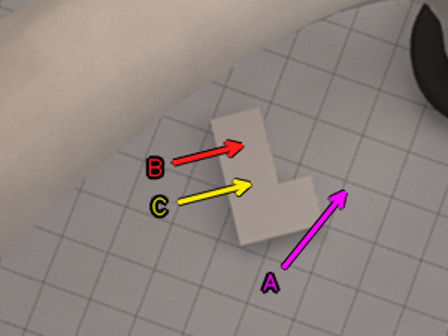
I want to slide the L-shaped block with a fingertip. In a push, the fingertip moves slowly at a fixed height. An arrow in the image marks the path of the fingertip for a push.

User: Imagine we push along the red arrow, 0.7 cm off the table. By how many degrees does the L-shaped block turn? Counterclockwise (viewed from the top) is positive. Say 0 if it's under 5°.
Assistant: -20
